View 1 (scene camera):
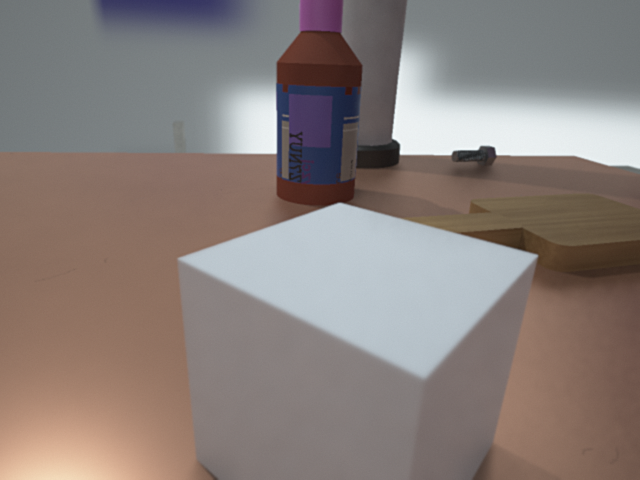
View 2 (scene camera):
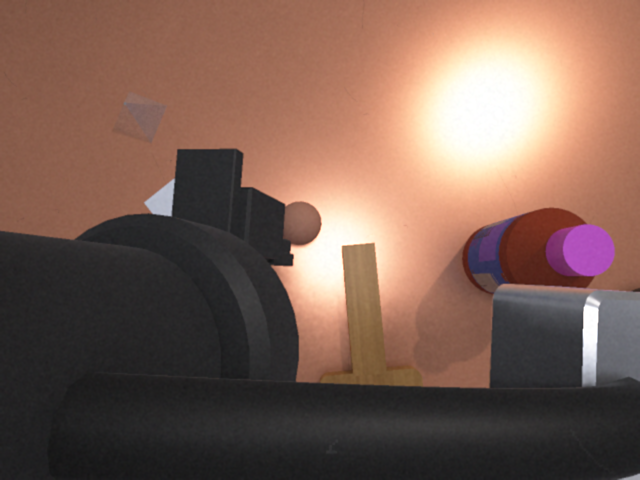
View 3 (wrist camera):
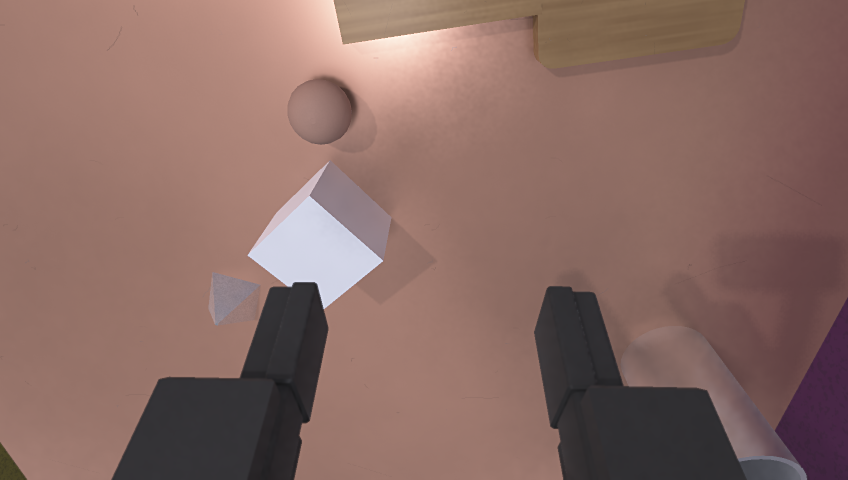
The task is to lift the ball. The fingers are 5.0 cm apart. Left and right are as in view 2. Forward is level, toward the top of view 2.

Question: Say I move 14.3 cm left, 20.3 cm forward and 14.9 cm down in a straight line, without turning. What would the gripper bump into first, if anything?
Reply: Nothing
